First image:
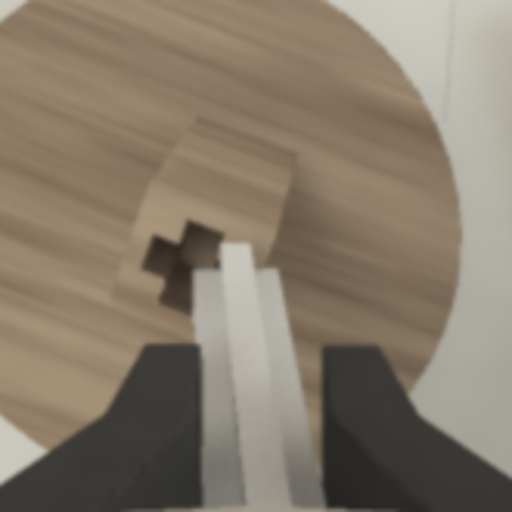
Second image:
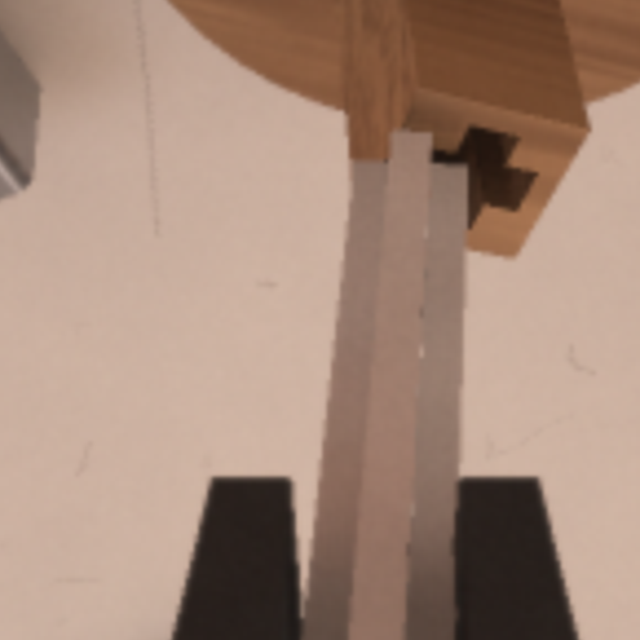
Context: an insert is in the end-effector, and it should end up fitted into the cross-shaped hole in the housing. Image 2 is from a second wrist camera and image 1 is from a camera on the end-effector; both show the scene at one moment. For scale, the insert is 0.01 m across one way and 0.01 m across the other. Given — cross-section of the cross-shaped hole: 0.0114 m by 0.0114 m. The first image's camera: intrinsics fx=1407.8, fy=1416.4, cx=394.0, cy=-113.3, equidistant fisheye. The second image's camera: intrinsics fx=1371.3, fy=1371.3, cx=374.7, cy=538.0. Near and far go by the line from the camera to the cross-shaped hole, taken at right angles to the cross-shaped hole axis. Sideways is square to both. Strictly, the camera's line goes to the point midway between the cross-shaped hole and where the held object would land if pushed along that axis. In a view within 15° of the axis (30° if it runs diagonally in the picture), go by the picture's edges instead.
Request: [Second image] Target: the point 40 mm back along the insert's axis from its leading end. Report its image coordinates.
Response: (386, 535)
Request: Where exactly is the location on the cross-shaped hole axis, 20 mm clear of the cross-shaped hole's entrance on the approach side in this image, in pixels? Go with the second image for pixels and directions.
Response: (498, 348)
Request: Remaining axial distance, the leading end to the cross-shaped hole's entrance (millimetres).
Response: 1.0 mm
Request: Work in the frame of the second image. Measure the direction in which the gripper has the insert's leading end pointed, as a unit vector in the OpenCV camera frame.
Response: [0.06, -0.79, 0.61]
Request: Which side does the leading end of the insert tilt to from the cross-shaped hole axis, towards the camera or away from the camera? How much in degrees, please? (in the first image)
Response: Towards, 1.5°
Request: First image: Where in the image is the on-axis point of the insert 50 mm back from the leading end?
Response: (260, 491)
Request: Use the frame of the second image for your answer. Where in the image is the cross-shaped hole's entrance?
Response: (470, 179)
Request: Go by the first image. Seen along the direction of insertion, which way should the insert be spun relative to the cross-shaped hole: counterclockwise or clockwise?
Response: It should be spun clockwise.
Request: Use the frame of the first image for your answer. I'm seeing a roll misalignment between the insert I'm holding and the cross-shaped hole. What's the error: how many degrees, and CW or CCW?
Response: 19.4° CCW
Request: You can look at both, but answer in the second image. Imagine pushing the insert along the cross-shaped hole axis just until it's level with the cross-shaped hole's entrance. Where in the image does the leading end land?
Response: (409, 171)
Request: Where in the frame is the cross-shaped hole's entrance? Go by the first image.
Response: (190, 268)
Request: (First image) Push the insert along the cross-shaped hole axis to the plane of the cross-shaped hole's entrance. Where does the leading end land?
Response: (236, 280)
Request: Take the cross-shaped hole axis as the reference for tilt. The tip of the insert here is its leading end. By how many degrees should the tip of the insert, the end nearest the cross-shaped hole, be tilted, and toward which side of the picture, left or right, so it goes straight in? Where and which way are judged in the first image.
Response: 8.9° to the right
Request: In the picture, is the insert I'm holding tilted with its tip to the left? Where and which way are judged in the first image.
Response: Yes
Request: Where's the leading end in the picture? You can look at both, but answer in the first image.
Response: (235, 283)
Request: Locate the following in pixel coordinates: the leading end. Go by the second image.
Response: (410, 179)
